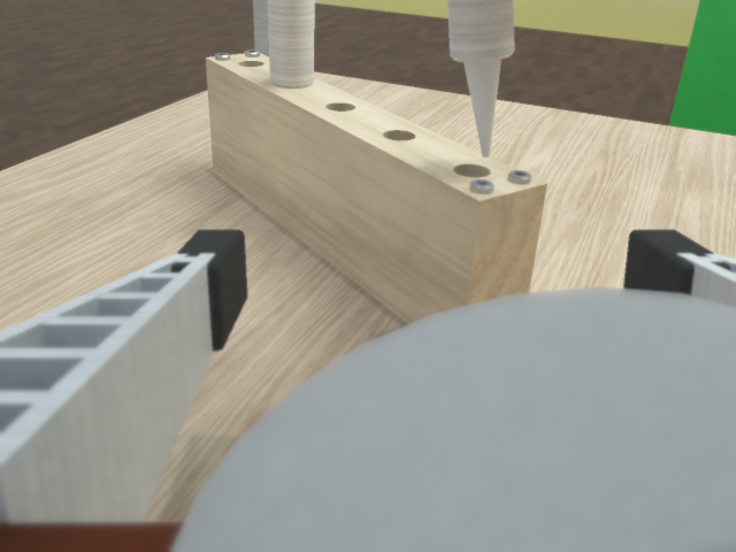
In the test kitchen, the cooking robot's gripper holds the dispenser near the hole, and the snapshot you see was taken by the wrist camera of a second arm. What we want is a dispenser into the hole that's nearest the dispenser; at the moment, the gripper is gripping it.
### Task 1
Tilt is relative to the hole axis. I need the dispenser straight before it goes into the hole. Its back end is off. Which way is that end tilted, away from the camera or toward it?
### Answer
Away from the camera.

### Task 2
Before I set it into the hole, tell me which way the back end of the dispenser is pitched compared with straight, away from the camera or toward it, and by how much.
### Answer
Away from the camera by 2°

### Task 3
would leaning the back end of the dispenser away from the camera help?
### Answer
no

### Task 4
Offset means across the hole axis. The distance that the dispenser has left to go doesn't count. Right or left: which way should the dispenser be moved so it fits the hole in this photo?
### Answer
left

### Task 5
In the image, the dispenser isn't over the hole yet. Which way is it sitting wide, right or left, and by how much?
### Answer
Right, 3.5 mm

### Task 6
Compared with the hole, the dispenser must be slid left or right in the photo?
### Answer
Left

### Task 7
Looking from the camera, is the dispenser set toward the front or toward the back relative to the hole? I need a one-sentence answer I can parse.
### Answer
It is set toward the back.

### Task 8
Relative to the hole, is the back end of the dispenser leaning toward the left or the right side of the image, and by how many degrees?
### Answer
Toward the left side, 9 degrees
